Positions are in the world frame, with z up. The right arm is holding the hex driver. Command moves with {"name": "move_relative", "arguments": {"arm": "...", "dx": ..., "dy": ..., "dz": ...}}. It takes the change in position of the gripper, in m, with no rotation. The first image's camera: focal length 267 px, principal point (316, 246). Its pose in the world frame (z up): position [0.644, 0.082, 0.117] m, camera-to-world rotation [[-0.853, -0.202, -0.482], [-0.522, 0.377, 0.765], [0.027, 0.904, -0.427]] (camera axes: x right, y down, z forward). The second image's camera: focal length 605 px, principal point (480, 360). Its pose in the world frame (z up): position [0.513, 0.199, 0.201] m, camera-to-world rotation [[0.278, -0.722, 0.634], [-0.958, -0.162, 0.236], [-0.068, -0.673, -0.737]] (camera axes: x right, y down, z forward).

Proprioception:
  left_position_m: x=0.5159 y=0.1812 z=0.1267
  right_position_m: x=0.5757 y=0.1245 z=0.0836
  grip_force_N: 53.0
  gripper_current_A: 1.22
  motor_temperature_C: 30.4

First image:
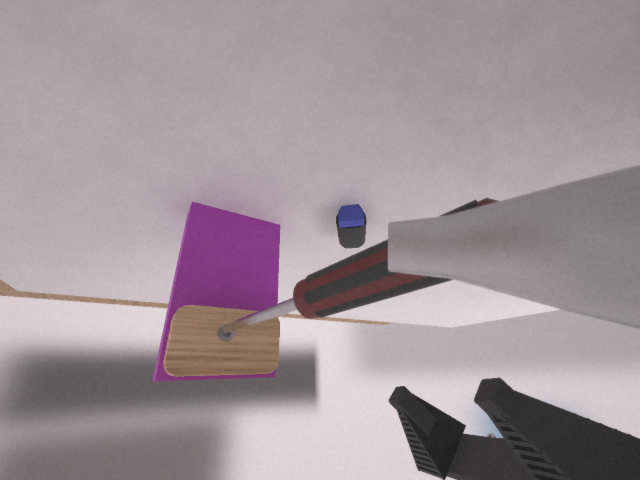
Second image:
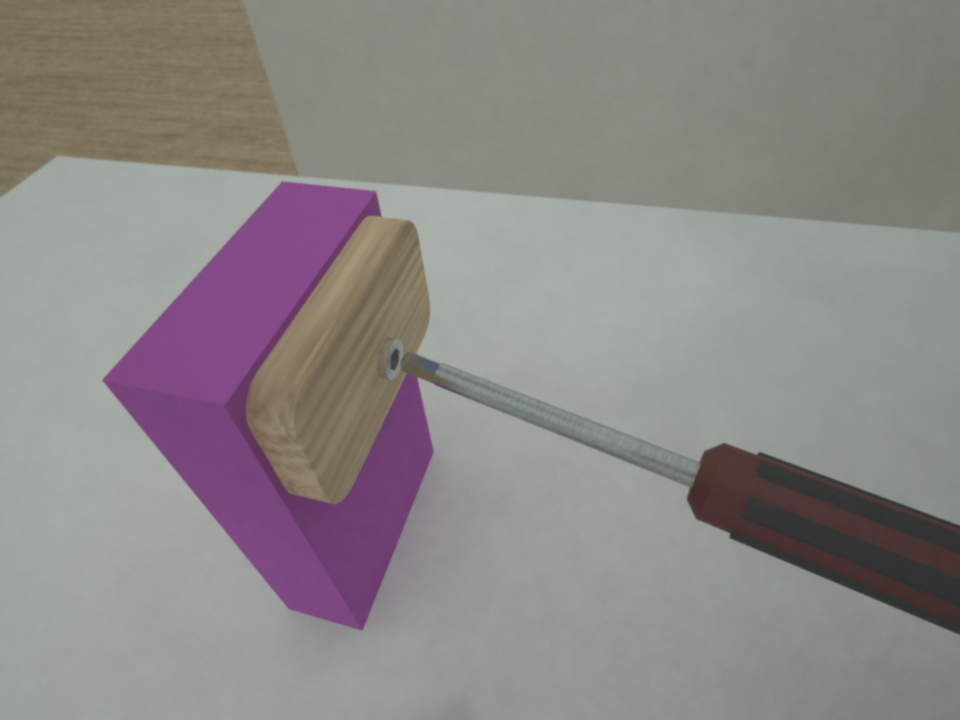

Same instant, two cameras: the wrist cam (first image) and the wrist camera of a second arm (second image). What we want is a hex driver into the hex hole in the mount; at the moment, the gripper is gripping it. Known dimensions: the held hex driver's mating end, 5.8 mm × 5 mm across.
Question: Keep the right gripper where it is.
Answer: {"name": "move_relative", "arguments": {"arm": "right", "dx": 0.0000, "dy": 0.0000, "dz": 0.0000}}
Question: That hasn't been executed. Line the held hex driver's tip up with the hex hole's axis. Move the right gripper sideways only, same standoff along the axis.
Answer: {"name": "move_relative", "arguments": {"arm": "right", "dx": -0.0013, "dy": 0.0000, "dz": 0.0014}}
